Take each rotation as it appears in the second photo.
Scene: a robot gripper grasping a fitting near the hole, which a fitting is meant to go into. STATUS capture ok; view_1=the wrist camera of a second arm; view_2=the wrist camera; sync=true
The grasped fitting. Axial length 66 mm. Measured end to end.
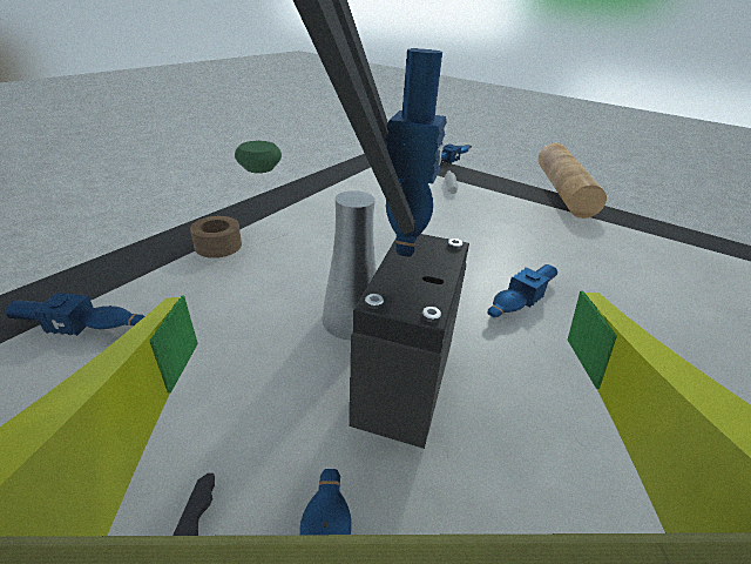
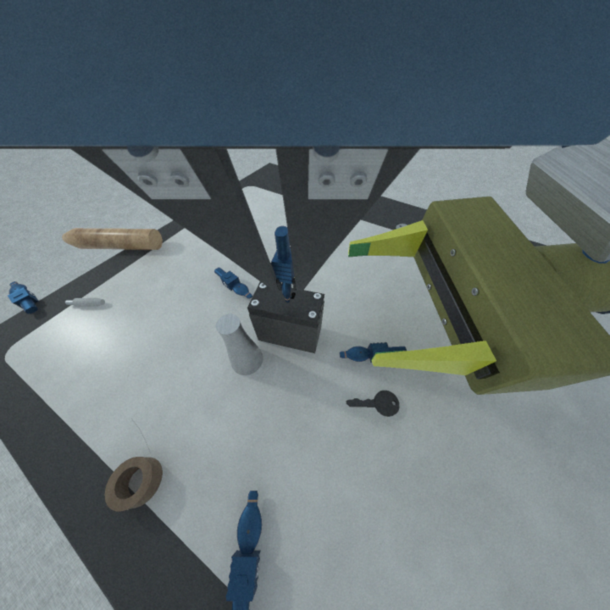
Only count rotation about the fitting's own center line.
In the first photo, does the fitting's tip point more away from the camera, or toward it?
Away
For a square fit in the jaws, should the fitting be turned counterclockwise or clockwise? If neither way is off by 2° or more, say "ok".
Counterclockwise
